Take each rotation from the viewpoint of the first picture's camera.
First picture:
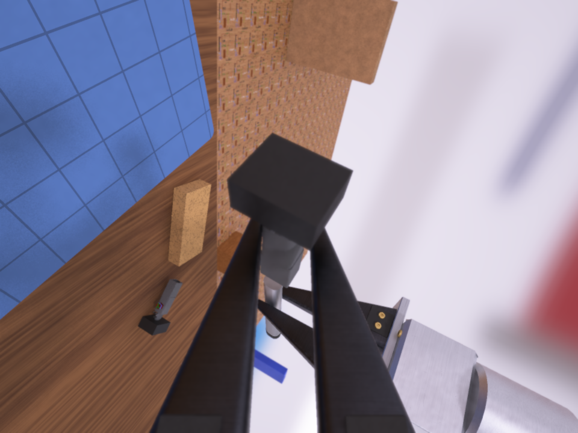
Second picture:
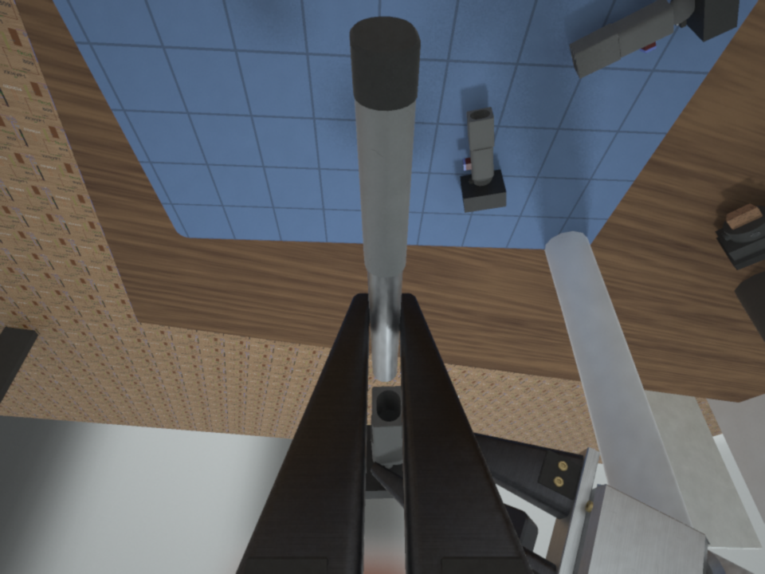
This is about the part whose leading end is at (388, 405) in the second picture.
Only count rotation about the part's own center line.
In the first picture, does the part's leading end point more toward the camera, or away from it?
Away

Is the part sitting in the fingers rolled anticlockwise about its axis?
No
